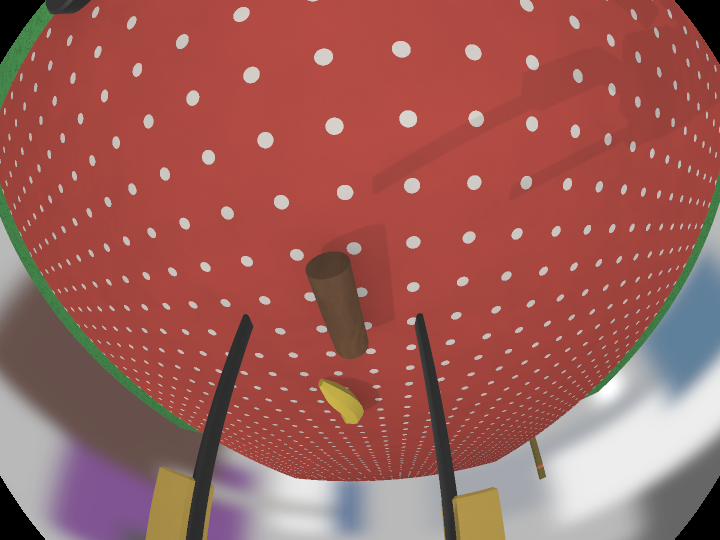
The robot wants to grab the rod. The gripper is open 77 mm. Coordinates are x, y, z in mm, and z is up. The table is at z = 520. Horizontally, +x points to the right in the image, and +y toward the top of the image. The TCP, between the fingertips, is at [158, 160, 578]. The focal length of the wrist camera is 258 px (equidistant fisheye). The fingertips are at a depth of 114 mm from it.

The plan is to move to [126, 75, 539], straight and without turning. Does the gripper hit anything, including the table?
Yes.

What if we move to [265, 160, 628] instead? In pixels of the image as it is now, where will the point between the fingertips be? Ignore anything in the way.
[575, 392]

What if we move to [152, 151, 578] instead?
[319, 332]
